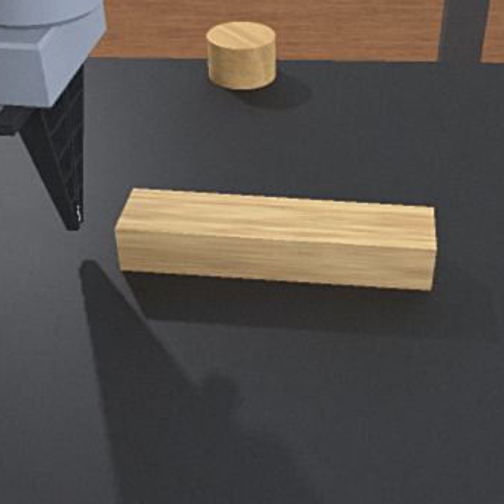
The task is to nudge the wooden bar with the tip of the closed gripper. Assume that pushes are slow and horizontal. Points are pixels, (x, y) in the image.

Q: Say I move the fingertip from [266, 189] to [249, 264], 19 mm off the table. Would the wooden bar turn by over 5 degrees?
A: Yes
